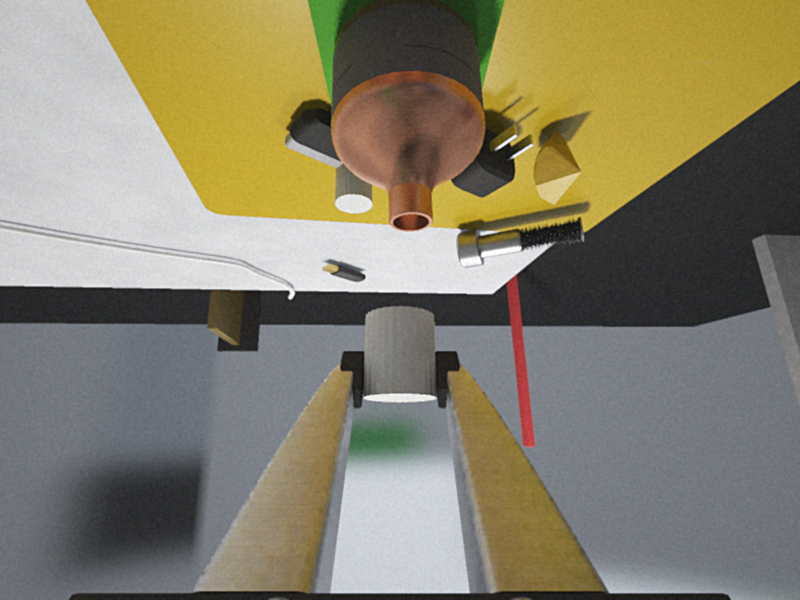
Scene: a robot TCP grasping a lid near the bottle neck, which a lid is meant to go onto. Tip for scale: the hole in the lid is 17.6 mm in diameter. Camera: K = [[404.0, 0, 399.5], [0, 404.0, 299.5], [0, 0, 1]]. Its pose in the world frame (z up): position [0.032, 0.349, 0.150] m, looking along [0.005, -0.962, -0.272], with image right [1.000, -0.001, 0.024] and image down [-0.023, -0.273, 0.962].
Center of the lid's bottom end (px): [399, 317]
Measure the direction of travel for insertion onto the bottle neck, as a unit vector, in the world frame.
[0.00, 0.00, -1.00]
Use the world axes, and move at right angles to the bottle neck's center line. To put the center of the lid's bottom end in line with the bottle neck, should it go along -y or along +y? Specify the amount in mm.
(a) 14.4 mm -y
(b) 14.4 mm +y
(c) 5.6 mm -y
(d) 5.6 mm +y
c
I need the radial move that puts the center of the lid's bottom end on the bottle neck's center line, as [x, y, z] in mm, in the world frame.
[5.0, -5.6, 0.0]
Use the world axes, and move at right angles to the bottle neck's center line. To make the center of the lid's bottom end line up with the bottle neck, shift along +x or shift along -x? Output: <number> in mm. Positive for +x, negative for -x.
5.0
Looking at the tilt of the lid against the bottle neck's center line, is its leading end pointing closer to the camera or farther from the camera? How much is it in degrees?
Farther, 4°
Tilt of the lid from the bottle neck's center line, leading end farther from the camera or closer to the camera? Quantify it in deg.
Farther, 4°
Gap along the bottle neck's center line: 37.2 mm
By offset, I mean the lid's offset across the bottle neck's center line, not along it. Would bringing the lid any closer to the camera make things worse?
Yes
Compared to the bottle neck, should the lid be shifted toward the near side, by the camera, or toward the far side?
Toward the far side, 5.7 mm.
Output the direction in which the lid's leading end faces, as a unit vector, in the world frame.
[0.02, -0.07, -1.00]
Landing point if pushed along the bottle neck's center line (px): [397, 215]
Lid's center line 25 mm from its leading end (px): [399, 393]
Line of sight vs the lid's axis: 73°
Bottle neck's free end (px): [411, 222]
